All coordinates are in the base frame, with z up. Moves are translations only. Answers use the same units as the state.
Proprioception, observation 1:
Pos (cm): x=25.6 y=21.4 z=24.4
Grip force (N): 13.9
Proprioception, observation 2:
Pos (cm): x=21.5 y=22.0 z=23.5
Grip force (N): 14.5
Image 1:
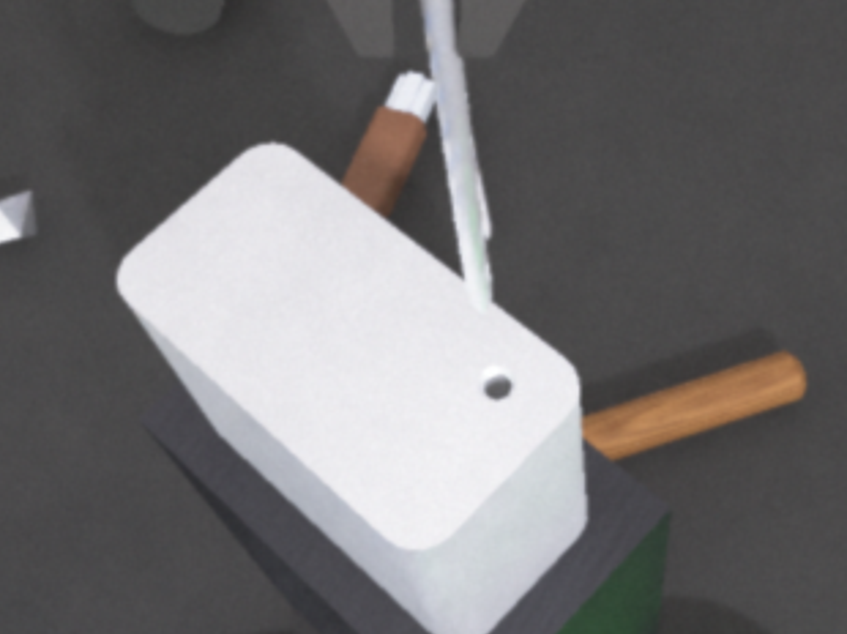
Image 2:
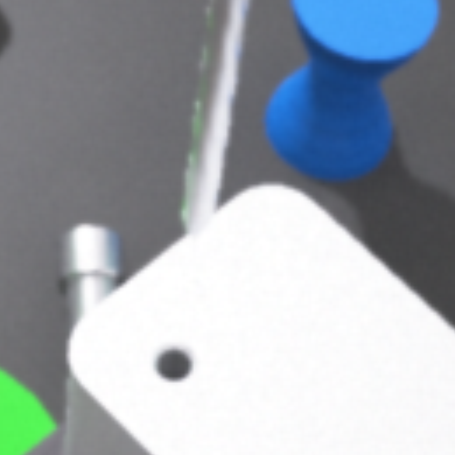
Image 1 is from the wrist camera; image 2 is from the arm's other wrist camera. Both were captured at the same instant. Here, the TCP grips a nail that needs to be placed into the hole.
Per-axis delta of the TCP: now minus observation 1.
x=-4.1 y=0.6 z=-0.9
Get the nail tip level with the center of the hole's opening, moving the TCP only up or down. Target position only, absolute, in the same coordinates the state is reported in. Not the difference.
x=21.5 y=22.0 z=21.3
